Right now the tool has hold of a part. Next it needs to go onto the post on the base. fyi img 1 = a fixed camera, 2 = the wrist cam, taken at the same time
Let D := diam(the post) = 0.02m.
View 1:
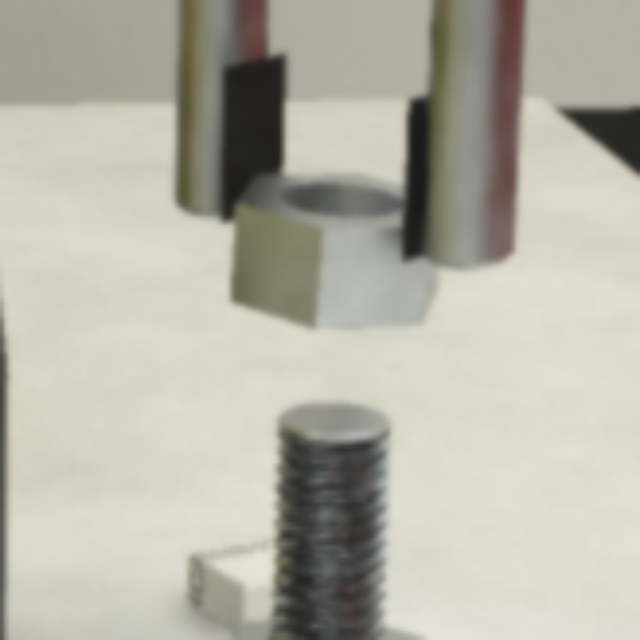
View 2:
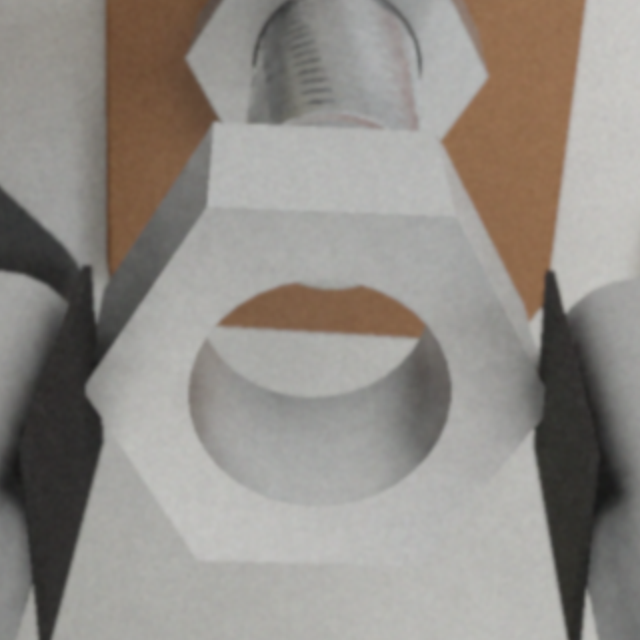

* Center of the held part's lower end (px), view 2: (314, 295)
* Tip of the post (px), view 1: (334, 417)
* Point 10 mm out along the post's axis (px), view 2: (329, 250)
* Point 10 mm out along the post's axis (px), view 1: (336, 359)
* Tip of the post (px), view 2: (331, 205)
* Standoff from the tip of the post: 20.1 mm
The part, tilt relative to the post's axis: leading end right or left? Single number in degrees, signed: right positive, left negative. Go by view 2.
-3
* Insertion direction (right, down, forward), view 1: [-0.02, 0.97, 0.26]
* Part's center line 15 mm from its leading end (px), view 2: (319, 383)
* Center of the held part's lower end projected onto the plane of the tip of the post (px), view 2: (319, 201)
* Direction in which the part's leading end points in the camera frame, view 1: [-0.06, 0.95, 0.29]
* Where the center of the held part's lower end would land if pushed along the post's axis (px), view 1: (330, 415)
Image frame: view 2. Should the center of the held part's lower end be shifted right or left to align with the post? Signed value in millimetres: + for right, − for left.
+1.2
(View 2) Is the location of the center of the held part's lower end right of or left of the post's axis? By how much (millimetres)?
Left, 1.2 mm
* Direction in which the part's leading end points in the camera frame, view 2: [-0.03, -0.44, 0.90]
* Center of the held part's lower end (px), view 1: (334, 299)
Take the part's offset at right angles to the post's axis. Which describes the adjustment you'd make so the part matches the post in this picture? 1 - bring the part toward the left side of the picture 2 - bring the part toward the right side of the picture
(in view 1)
2
